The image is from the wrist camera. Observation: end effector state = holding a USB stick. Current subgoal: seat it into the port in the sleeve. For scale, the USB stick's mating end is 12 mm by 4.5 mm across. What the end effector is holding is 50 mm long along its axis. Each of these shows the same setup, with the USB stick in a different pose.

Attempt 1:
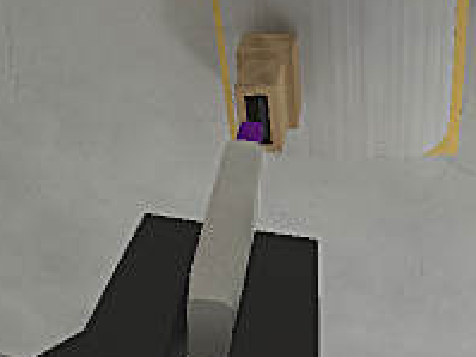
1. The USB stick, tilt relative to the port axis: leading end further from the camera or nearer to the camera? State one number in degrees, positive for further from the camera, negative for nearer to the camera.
3
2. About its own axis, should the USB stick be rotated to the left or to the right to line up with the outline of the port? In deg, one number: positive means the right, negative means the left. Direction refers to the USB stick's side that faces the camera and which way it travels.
-10
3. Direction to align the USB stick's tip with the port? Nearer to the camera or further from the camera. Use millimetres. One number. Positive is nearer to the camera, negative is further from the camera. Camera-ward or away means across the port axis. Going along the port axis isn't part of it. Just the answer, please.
0
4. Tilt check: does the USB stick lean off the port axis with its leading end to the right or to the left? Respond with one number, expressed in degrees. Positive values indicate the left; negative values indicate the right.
2
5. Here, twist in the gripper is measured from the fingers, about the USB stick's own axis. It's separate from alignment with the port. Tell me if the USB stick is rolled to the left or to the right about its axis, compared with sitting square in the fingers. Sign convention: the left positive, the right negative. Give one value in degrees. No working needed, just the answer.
0

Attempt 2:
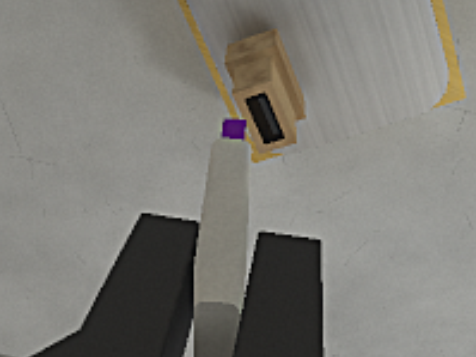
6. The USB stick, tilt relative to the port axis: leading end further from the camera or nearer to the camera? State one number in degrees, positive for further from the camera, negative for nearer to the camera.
0
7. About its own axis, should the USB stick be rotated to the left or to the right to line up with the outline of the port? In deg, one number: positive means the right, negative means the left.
-25
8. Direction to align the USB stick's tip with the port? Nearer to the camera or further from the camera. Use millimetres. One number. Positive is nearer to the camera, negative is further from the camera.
-1
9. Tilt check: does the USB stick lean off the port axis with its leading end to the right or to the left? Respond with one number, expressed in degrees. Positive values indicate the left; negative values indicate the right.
0
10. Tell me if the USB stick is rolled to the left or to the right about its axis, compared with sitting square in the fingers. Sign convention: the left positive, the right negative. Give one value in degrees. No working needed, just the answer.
0

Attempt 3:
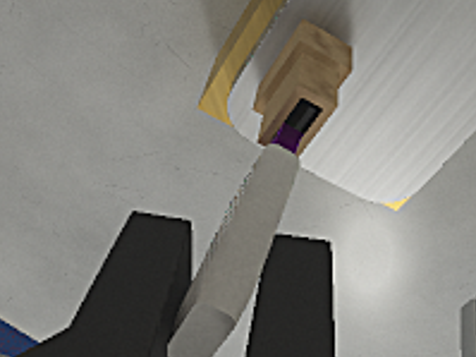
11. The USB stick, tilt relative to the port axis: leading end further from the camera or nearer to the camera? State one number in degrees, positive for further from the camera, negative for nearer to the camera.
3
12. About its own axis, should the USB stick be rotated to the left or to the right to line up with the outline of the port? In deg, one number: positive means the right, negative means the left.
3
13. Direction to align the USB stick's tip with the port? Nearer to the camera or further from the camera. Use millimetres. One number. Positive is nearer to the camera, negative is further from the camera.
5
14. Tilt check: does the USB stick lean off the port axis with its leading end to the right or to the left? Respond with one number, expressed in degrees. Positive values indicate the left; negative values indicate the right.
-8
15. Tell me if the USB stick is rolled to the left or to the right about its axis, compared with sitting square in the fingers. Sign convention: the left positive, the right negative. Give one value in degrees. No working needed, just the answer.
-22
